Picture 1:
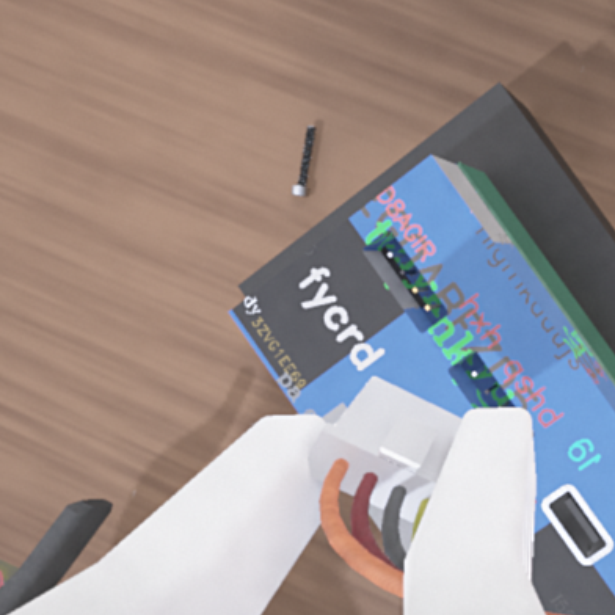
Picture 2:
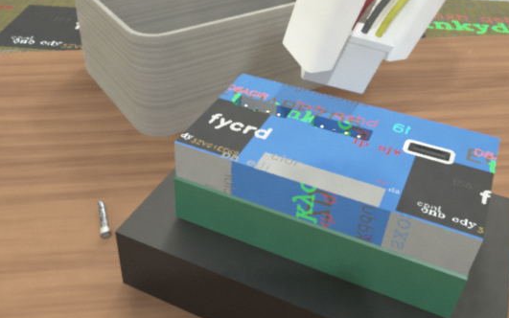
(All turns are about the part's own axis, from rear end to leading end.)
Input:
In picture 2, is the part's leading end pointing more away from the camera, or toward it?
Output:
away
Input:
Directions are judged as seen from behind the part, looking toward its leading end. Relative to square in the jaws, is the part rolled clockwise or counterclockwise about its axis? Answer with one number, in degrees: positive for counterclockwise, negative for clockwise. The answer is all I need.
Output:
-31.8
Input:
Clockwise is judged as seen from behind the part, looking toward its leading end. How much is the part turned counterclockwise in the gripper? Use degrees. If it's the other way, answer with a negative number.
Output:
-31.8
